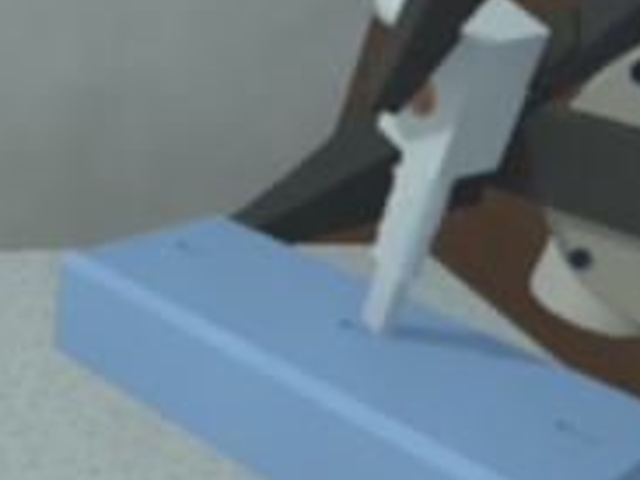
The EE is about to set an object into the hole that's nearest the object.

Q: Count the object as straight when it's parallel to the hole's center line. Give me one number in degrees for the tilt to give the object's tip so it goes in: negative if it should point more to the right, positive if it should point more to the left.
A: -3°

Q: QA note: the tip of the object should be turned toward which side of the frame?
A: Right

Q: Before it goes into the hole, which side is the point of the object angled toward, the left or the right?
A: It's angled toward the left.

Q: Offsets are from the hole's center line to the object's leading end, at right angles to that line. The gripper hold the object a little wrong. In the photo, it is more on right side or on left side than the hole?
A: Right side

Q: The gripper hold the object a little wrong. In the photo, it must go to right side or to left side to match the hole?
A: Left side

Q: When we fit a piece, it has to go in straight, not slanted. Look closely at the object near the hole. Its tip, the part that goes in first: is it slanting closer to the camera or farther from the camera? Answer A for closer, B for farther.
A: B

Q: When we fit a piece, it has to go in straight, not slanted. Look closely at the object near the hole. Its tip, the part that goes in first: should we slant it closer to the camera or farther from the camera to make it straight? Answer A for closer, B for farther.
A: A
